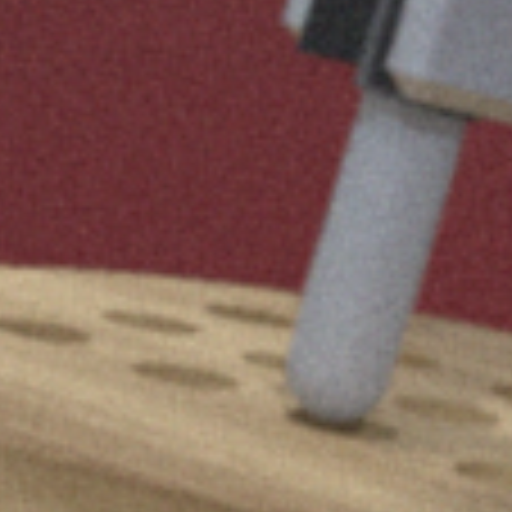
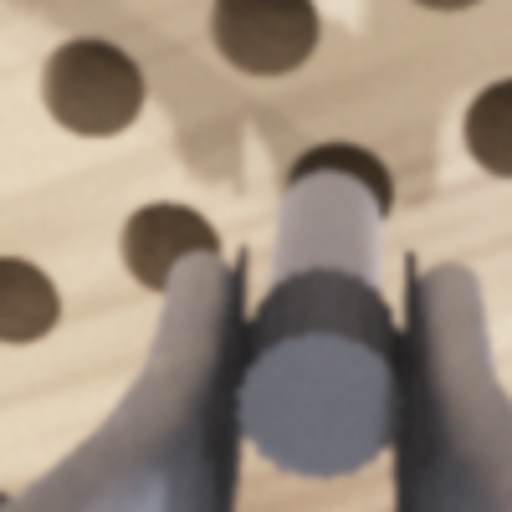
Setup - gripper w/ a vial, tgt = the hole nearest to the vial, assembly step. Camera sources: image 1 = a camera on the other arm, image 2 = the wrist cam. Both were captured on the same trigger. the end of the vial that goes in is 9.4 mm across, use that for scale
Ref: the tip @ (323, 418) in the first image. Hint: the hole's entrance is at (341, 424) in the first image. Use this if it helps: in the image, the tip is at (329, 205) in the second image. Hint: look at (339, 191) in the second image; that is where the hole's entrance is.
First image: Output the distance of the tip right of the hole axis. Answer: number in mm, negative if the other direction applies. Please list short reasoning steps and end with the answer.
Tip at (323, 418), hole at (341, 424)
Gap along the axis ≈ 0.3 mm
Pushed straight in, it lands at (322, 421)
Its miss has a component of 19.0 px left
Scale that way ≈ 11.47 px/mm
Offset = 19.0 / 11.47 = 1.7 mm
So: -1.7

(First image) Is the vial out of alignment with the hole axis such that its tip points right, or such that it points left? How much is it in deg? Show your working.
Tip at (323, 418)
20 mm back along its center line: (388, 199)
If it were straight, that would be at (361, 192)
The difference has a component of 27.8 px right
At about 11.43 px/mm, that's 27.8 / 11.43 = 2.4 mm
Its back end leans asin(2.4 / 20) = 7° that way, so its tip points left
So: Left, 7°

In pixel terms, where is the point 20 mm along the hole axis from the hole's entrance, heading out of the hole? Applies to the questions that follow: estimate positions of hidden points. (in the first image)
(379, 198)

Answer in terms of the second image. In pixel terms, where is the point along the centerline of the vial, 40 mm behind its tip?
(320, 402)

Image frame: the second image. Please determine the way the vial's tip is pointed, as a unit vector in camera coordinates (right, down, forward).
[0.07, -0.23, 0.97]

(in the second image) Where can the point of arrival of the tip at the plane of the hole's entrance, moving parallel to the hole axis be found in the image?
(329, 204)
